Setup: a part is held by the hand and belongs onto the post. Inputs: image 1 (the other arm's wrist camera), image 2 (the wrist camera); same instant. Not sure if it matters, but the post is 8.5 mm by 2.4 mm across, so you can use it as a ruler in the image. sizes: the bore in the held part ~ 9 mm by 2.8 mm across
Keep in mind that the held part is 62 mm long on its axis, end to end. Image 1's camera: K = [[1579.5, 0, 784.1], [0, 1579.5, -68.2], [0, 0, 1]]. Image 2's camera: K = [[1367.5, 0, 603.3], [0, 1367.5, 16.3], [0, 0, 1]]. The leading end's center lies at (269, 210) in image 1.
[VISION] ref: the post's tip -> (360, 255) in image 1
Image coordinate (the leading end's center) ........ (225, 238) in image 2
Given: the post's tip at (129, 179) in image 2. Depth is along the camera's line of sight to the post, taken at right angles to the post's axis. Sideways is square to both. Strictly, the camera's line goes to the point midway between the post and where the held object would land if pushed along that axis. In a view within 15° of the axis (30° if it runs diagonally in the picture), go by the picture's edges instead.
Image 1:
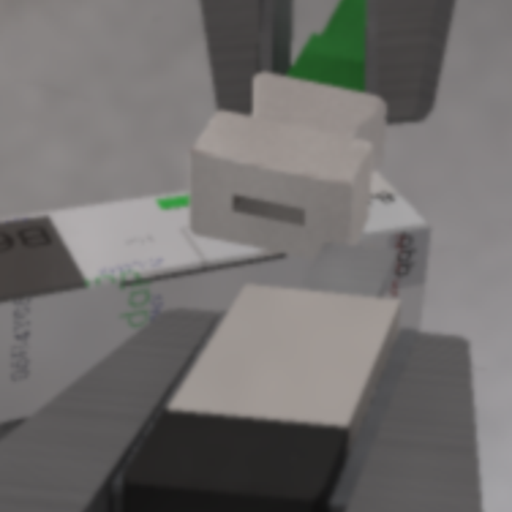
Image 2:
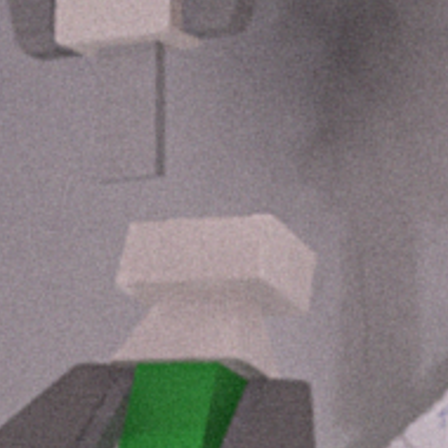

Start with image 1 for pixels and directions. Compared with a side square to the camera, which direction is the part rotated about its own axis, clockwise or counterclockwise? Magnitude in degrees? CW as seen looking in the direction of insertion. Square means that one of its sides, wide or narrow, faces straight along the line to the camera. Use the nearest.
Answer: Clockwise, 20 deg
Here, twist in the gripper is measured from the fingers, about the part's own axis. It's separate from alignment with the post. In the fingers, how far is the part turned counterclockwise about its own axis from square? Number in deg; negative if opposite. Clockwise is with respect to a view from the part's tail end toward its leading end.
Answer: 21
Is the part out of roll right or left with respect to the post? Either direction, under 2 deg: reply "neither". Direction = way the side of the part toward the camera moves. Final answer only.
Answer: Right
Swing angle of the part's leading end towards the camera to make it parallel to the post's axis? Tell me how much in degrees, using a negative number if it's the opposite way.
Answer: 17
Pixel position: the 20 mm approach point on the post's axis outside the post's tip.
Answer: (395, 185)
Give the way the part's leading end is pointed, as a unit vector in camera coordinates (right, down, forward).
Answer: [-0.09, 0.50, -0.86]
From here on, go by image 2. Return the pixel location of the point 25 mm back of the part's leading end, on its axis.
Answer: (184, 435)
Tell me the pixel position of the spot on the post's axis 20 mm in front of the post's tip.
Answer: (128, 334)
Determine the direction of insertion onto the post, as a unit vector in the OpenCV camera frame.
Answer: [-0.09, -0.96, 0.27]
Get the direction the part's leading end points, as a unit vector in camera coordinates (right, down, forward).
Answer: [0.05, -0.85, 0.52]
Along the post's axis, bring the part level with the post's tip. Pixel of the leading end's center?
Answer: (224, 167)
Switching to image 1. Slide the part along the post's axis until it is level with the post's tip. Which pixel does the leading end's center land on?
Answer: (247, 243)
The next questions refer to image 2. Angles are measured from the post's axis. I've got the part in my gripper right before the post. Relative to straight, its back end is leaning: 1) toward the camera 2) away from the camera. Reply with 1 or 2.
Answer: 1
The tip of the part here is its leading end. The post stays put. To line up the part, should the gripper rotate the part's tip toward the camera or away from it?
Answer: Rotate the tip 13° toward the camera.
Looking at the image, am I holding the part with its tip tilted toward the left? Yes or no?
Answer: No
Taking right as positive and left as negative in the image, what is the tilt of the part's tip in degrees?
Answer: 12°
